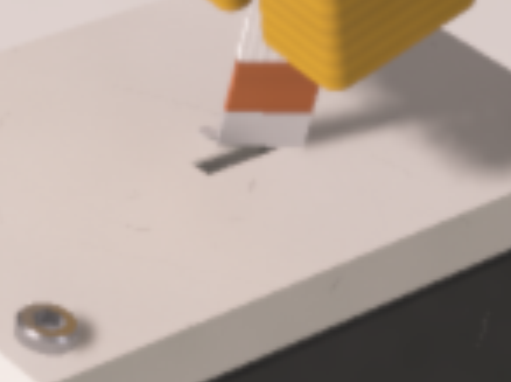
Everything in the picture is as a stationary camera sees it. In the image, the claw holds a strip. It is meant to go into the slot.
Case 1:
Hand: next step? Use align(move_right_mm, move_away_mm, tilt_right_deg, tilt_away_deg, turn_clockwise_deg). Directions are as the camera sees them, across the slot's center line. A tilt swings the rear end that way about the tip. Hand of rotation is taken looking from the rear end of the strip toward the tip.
align(-1.9, -2.9, 0, 0, -29)
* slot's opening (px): (236, 155)
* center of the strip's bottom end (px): (259, 143)
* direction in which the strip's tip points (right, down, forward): [-0.09, 0.83, 0.54]

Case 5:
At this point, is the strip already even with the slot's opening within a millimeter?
yes
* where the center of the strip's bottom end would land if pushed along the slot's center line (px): (258, 145)
